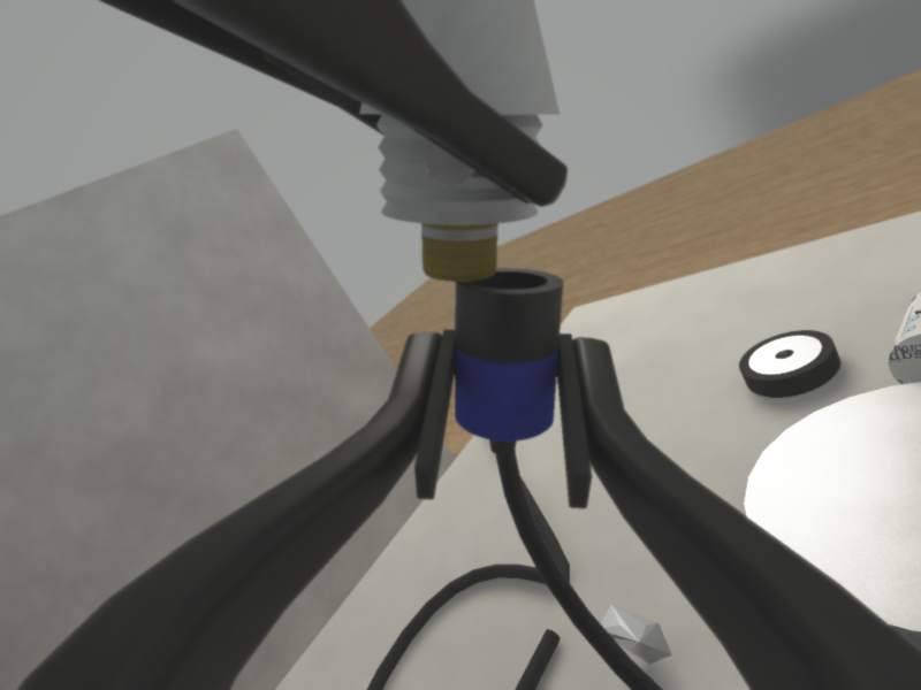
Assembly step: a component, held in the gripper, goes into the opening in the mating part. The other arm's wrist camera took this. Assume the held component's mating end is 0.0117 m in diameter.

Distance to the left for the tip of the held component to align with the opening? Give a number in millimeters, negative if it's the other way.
-7.7
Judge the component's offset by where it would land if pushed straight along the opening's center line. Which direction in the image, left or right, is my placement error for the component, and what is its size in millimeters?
Left, 7.7 mm
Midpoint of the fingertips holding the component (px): (487, 166)
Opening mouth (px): (509, 279)
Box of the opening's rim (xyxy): [470, 271, 547, 289]
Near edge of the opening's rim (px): (510, 289)
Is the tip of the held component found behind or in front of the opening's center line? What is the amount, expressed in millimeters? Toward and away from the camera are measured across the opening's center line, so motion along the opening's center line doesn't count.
1.7 mm behind
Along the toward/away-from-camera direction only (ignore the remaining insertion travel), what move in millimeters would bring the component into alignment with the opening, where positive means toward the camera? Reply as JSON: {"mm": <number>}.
{"mm": 1.7}
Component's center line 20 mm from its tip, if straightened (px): (460, 136)
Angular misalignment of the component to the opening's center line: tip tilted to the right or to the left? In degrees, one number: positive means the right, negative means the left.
0
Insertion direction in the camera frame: [-0.01, 0.94, 0.35]
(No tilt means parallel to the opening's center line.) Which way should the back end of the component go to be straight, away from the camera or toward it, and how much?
Away from the camera, 3 degrees.
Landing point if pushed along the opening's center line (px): (459, 276)
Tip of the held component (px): (459, 271)
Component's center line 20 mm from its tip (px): (459, 136)
